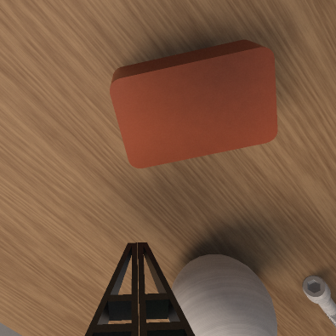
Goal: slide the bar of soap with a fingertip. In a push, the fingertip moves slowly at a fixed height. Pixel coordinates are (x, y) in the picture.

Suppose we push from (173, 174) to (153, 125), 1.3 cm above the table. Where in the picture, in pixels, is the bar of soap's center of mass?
(192, 104)

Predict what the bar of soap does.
It slides, and turns clockwise by about 20° (seen from above).
